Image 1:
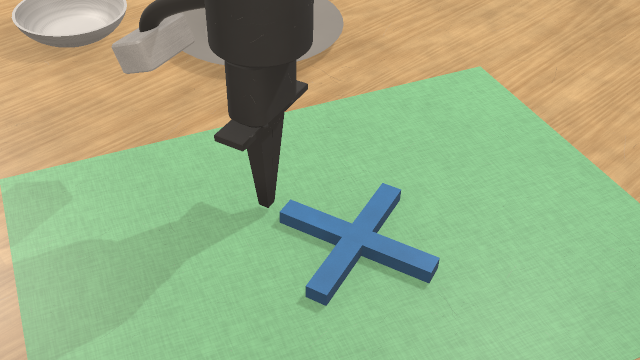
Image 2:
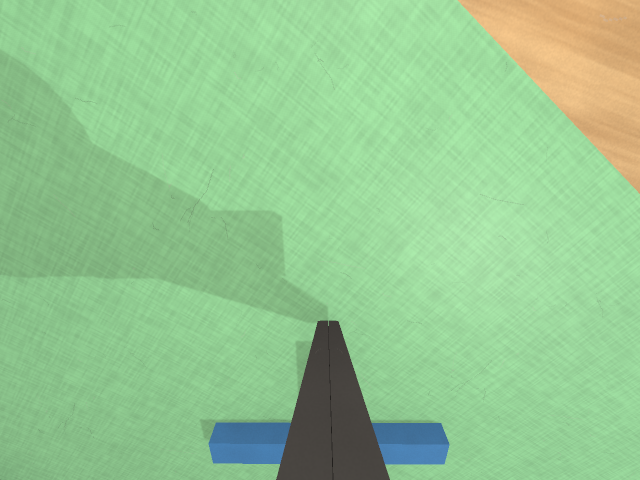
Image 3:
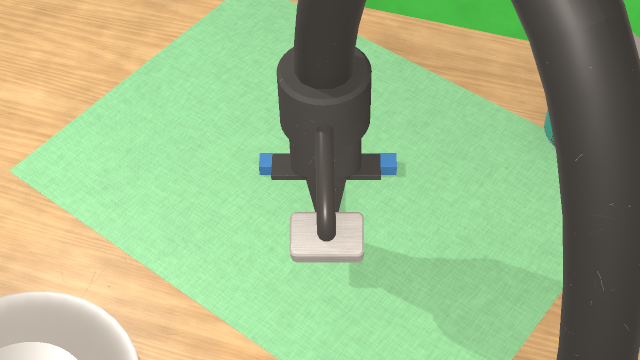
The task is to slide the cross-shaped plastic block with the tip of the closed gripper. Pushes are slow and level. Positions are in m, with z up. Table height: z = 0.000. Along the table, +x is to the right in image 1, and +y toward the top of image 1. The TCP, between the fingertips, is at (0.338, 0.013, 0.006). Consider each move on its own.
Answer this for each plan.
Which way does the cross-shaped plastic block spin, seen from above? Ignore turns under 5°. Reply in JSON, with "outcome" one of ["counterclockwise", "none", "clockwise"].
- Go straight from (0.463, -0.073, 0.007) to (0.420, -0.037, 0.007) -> {"outcome": "counterclockwise"}
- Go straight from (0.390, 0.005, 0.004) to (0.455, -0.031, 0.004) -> {"outcome": "clockwise"}
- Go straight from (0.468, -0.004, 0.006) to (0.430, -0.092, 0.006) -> {"outcome": "clockwise"}
